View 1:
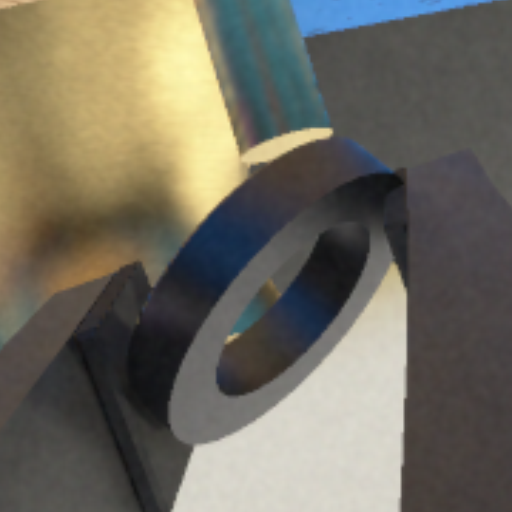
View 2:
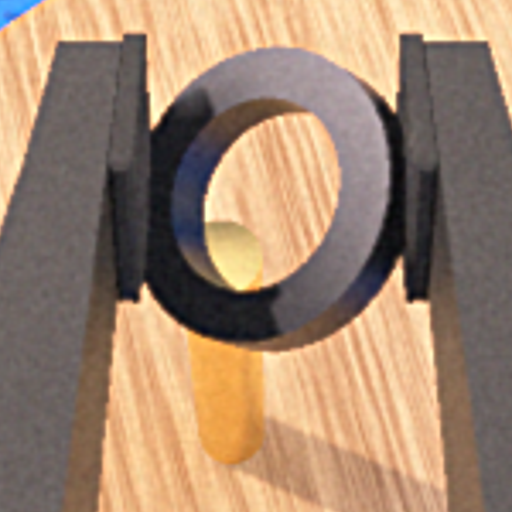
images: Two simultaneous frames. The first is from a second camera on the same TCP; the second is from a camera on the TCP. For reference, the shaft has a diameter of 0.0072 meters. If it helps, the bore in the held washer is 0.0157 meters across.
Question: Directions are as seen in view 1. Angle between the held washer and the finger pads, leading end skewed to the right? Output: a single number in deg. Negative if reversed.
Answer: -32
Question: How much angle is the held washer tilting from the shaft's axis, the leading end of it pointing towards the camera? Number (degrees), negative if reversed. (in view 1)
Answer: -17
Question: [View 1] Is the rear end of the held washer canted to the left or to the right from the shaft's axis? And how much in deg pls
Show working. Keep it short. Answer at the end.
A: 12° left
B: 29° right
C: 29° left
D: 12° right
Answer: Leading end at [251, 270]
10 mm back along its center line: [348, 355]
If it were straight, that would be at [290, 402]
The difference has a component of 68.9 px to the right
At about 14.05 px/mm, that's 68.9 / 14.05 = 4.9 mm
Its rear end leans asin(4.9 / 10) = 29° that way, so its leading end points to the left
Answer: B
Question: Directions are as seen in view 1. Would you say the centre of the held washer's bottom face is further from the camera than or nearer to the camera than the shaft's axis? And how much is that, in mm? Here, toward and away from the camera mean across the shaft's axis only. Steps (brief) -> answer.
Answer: View 1: leading end at [251, 270], shaft at [287, 145]
View 2: leading end at [284, 205], shaft at [220, 257]
Let g be the gap along the axis, d the offset away from view 1's camera, and s the offset to the right in view 1
s ≈ -5.2 mm
In view 1 it looks 8.0 mm out along the axis: 0.97 g + 0.22 d + 0.01 s = 8.0
In view 2 it looks 3.8 mm out along the axis: 0.43 g + 0.88 d + 0.21 s = 3.8
Solving: g = 7.9 mm, d = 1.7 mm
Answer: 1.7 mm further
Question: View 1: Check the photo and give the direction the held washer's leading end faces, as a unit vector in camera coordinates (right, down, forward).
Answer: [-0.73, -0.53, 0.42]
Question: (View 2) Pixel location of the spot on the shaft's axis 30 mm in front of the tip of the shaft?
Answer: [208, 71]
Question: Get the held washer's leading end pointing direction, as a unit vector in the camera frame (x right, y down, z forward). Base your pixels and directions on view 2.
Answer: [0.53, 0.36, 0.77]
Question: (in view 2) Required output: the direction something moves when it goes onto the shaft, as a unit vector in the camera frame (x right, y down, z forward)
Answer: [0.00, 0.60, 0.80]
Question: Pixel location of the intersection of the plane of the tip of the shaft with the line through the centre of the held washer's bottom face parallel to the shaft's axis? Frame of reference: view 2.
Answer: [283, 247]
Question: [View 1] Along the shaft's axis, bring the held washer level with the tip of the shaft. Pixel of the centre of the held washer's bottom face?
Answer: [222, 171]
